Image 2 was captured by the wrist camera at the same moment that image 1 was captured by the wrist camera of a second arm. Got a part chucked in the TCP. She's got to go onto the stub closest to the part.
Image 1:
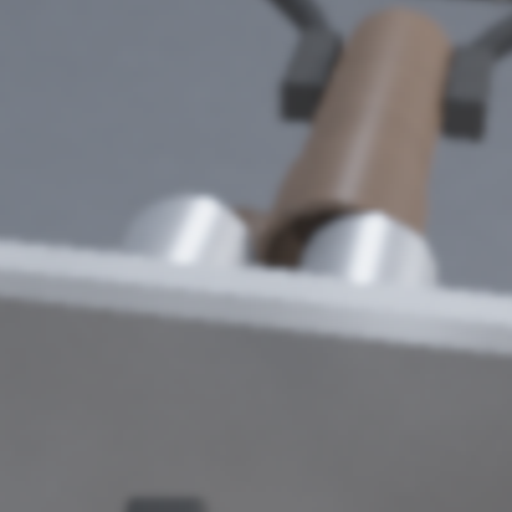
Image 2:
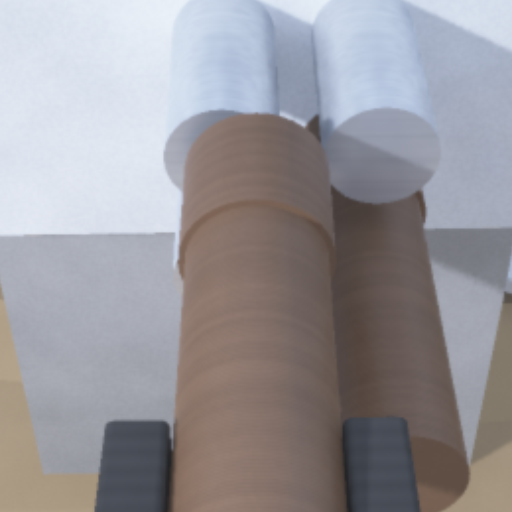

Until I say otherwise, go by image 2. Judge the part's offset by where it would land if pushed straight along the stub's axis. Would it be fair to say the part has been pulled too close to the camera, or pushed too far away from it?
pushed

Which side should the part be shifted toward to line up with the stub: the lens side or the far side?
the lens side

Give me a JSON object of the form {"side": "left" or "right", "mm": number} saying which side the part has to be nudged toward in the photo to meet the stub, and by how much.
{"side": "left", "mm": 5}

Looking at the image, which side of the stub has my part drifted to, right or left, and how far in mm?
Right, 5 mm
